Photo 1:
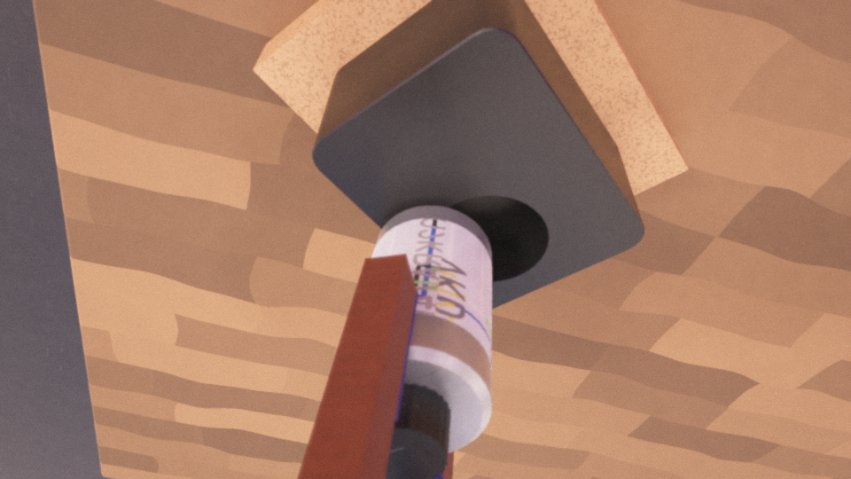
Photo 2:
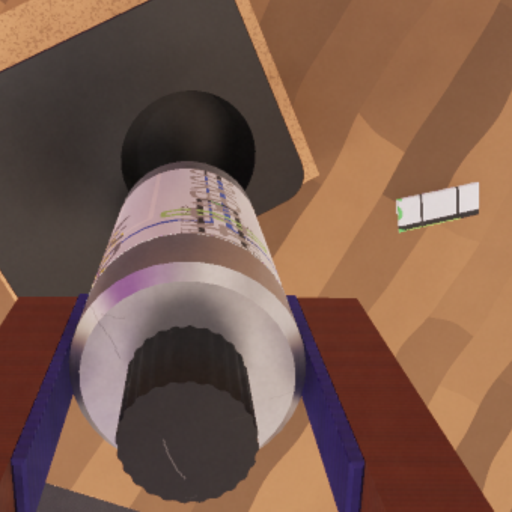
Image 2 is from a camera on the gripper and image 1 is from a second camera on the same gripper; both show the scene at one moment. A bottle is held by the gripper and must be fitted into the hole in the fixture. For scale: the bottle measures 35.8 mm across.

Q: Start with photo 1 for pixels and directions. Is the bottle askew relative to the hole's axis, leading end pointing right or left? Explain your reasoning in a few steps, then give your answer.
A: Leading end at (433, 252)
50 mm back along its center line: (417, 369)
If it were straight, that would be at (427, 393)
The difference has a component of 8.6 px left
At about 4.07 px/mm, that's 8.6 / 4.07 = 2.1 mm
Its tail end leans asin(2.1 / 50) = 2° that way, so its leading end points right
So: right
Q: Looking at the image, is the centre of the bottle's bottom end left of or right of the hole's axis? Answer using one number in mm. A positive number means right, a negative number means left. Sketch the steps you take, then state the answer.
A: Leading end at (433, 252), hole at (488, 241)
Gap along the axis ≈ 3.1 mm
Pushed straight in, it lands at (434, 245)
Its miss has a component of 54.8 px left
Scale that way ≈ 3.21 px/mm
Offset = 54.8 / 3.21 = 17.1 mm
So: -17.1
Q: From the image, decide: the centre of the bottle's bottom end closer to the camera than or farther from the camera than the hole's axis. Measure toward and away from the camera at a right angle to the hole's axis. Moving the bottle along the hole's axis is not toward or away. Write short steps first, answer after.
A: Photo 1: leading end at (433, 252), hole at (488, 241)
Photo 2: leading end at (187, 224), hole at (189, 159)
Let g be the gap along the axis, d the offset away from photo 1's camera, and s the offset to the right in photo 1
s ≈ -17.1 mm
In photo 1 it looks 2.6 mm out along the axis: 0.69 g + 0.72 d + 0.05 s = 2.6
In photo 2 it looks -11.8 mm across the axis (right is positive): 0.65 d + 0.76 s = -11.8
Solving: g = 3.1 mm, d = 1.8 mm
So: farther
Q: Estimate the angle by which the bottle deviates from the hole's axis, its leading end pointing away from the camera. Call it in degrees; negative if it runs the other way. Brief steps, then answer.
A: If it were straight, the bottle would be seen about 45° from end-on
It's seen about 34° from end-on
Its tail end leans 45 - 34 = 11° closer to the camera, so its leading end points farther from the camera
So: 11
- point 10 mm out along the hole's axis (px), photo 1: (489, 264)
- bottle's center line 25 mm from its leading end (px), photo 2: (187, 265)
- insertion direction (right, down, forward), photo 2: [-0.17, -0.21, 0.96]
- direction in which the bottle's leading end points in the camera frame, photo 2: [0.01, -0.22, 0.97]
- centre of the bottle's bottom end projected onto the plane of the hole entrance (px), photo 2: (185, 220)
